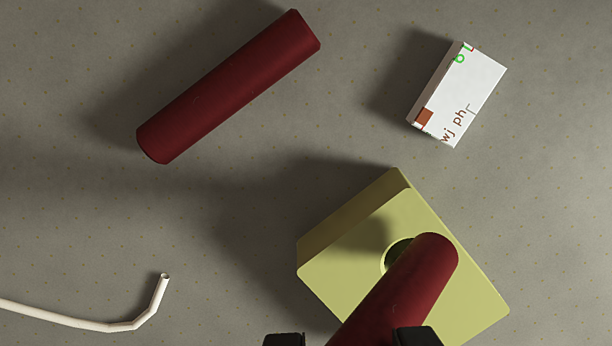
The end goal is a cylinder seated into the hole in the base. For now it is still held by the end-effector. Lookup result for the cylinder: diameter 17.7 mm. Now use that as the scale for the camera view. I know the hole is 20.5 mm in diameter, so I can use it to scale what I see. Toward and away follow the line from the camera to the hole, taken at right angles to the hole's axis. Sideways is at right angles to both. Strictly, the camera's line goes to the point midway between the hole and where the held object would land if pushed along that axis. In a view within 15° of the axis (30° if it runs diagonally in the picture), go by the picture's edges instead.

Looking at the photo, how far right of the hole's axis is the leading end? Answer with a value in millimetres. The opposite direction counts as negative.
9.6
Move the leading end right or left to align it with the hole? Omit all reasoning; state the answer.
left
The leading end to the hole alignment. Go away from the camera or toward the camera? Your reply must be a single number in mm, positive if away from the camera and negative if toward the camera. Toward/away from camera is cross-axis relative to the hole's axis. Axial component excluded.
5.3
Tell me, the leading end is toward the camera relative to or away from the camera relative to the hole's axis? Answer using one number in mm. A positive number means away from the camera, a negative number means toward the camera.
-5.3
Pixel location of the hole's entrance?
(411, 264)
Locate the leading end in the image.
(434, 252)
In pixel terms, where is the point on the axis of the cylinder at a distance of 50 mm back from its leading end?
(377, 333)
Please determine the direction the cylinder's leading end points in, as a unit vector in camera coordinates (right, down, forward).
[0.53, -0.32, 0.79]
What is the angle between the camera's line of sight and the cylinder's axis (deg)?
33.2 deg
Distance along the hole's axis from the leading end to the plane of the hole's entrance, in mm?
8.6 mm
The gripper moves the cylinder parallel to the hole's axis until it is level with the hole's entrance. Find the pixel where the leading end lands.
(428, 242)
